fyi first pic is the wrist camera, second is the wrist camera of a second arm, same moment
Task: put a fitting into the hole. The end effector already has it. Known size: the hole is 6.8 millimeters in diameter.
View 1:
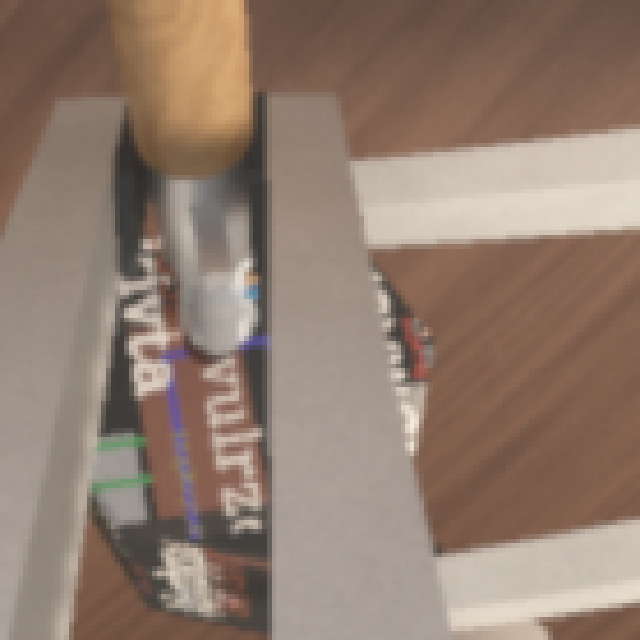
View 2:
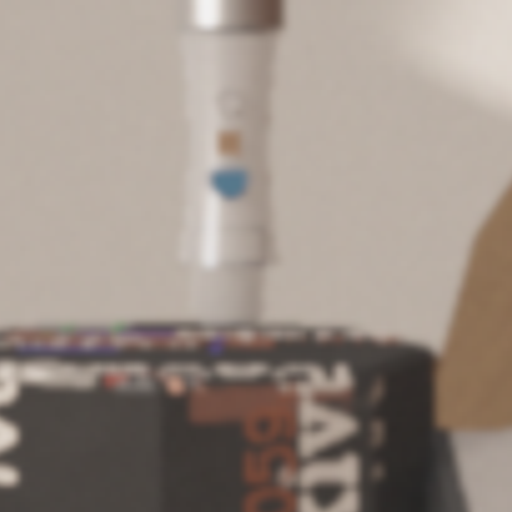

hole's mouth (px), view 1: (209, 335)
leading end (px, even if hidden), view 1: (219, 333)
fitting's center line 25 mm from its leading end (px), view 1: (207, 243)
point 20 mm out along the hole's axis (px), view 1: (201, 266)
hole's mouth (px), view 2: (236, 342)
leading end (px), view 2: (229, 324)
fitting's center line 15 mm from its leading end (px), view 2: (229, 158)
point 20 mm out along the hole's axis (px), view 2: (236, 123)
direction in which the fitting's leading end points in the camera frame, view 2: [0.00, 1.00, -0.05]
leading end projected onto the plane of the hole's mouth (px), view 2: (229, 343)
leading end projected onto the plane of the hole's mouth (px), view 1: (220, 339)

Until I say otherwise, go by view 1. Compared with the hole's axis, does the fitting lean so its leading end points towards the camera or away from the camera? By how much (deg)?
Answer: 0°

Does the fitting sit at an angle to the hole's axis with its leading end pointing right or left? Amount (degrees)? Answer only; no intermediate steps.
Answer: 1° right

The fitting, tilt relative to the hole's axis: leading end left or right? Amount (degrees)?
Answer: 1° right

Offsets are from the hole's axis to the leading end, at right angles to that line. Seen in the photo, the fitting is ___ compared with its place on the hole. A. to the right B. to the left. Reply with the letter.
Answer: A

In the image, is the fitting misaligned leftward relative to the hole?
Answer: No

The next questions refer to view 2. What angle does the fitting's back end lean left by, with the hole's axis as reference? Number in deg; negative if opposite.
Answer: 0

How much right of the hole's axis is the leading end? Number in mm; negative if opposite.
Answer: -1

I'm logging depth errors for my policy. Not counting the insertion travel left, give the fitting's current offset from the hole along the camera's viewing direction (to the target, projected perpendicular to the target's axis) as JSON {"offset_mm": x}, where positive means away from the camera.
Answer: {"offset_mm": -1}

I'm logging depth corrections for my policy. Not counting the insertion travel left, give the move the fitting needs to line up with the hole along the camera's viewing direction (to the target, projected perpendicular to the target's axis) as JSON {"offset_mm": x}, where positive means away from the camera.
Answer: {"offset_mm": 1}
